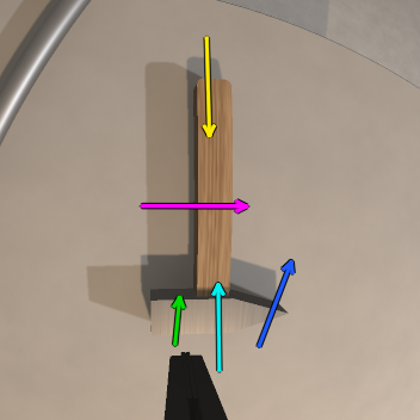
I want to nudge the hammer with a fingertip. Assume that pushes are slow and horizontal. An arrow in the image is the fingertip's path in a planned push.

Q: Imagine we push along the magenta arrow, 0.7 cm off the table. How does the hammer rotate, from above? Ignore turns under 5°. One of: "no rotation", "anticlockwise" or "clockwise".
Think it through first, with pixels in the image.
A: The push goes from [142, 205] to [246, 206].
In the image, it goes mostly right.
The center of mass is at [206, 299].
The push's line passes above the center of mass.
Pushing right, above the center of mass, turns it clockwise.
Answer: clockwise
